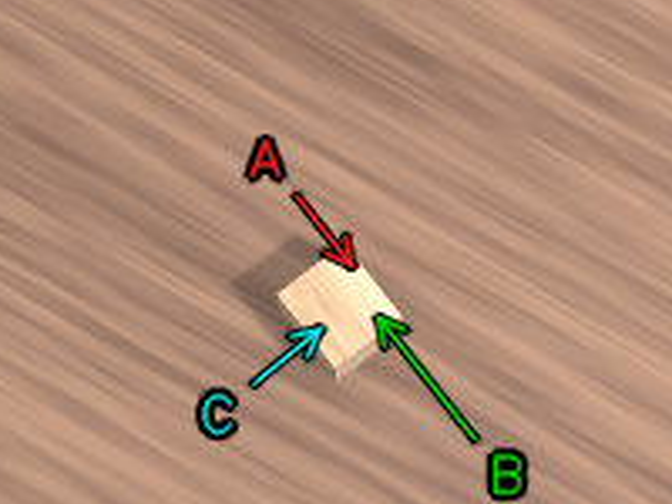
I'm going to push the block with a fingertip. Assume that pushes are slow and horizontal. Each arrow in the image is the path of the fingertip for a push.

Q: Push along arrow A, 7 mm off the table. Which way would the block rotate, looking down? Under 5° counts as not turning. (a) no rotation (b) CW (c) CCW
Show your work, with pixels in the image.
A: The push goes from (296, 195) to (351, 265).
In the image, it goes mostly down.
The center of mass is at (340, 313).
The push's line passes right of the center of mass.
Pushing down, right of the center of mass, turns it clockwise.
Answer: b
